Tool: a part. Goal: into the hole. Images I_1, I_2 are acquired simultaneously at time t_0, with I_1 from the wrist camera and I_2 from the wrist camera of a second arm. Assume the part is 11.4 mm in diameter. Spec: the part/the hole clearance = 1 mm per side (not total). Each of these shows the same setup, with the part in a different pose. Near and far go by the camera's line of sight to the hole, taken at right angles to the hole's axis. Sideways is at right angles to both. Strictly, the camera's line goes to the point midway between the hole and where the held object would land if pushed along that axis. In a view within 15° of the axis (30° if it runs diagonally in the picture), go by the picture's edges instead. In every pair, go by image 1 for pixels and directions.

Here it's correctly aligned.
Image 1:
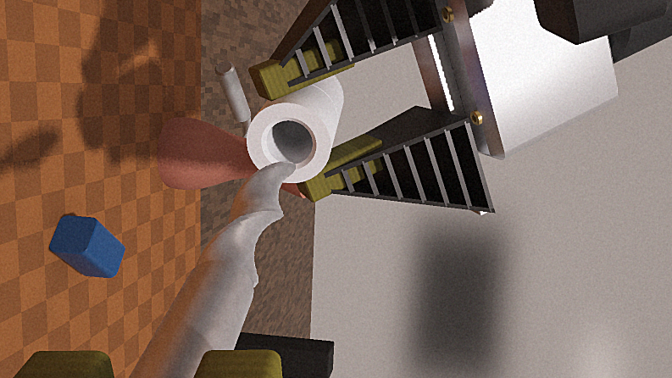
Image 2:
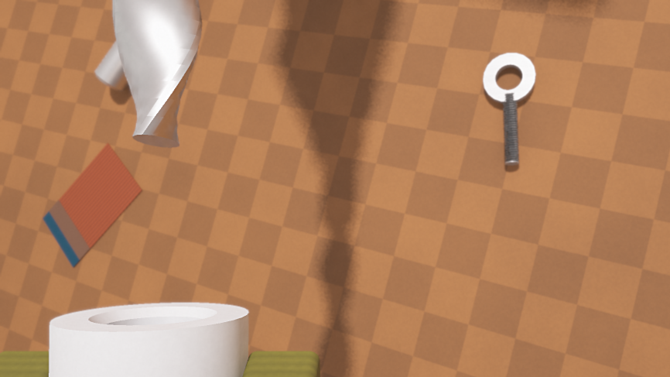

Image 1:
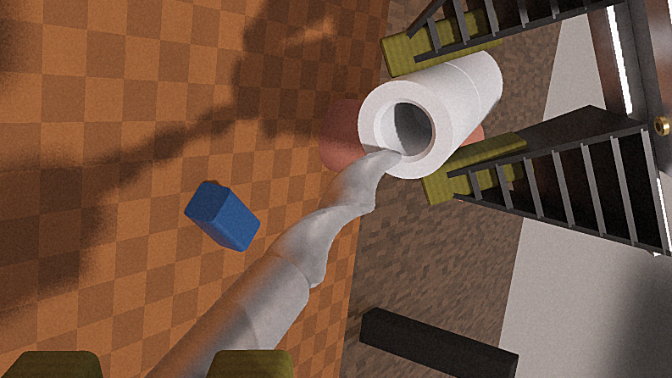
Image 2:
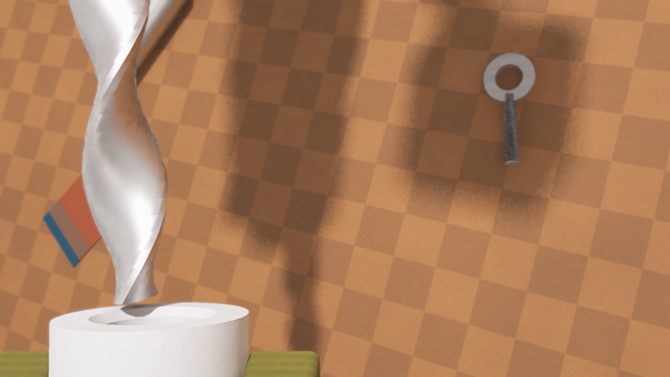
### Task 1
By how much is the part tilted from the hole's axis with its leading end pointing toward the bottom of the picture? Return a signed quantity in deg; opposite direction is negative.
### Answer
-3.5
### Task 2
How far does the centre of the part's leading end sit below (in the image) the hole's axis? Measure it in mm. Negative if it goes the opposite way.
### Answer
7.7
